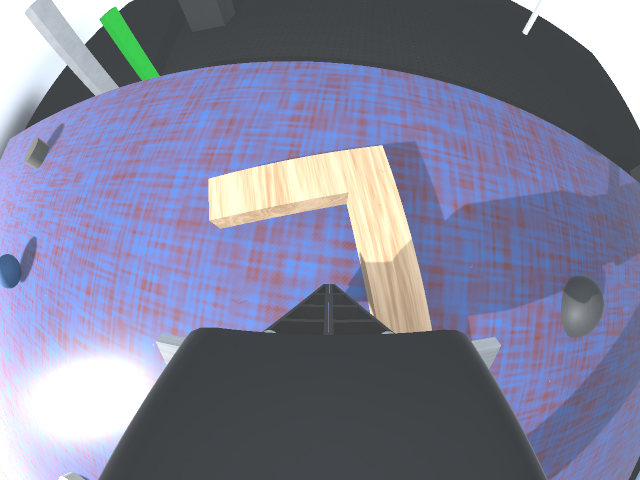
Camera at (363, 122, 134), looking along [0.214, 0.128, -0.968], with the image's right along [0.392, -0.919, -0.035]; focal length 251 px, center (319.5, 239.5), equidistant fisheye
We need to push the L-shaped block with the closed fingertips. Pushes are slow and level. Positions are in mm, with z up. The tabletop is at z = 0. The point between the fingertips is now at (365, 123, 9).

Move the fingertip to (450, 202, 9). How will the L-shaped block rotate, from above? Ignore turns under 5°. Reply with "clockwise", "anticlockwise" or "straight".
clockwise

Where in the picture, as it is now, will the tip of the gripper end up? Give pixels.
(266, 123)
